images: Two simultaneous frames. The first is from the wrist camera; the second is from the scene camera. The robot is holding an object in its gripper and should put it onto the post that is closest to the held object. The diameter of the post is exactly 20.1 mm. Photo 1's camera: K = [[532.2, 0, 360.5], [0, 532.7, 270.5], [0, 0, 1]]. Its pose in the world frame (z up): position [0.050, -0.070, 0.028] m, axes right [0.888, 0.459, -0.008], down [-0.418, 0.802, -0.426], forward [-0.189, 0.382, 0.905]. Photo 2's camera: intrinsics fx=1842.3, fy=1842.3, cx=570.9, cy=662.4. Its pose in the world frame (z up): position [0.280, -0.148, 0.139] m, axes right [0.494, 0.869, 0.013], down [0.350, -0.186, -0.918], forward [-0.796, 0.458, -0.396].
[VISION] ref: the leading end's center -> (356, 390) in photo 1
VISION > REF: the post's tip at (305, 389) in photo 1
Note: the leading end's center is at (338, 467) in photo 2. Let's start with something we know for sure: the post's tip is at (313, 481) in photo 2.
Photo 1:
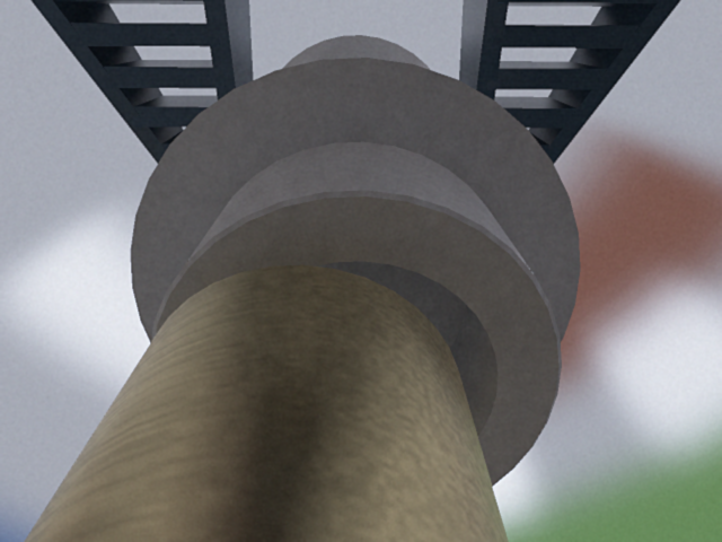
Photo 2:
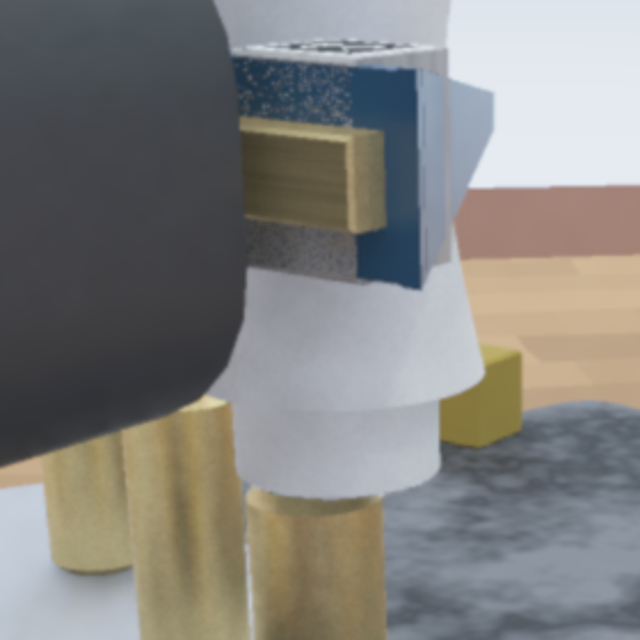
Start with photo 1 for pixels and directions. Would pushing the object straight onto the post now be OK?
Not yet. Move the object 3.5 mm left and 1.5 mm toward the camera. Then push it straight on.
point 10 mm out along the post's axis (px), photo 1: (316, 314)
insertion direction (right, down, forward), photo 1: [0.01, 0.43, -0.90]
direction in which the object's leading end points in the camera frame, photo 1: [0.01, 0.43, -0.90]
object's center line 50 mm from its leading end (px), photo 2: (324, 112)
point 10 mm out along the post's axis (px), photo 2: (310, 415)
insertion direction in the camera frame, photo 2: [-0.01, 0.92, 0.40]
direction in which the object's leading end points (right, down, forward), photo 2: [-0.01, 0.92, 0.40]
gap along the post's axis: 2.2 mm
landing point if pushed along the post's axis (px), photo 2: (339, 482)
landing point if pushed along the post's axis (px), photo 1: (356, 410)
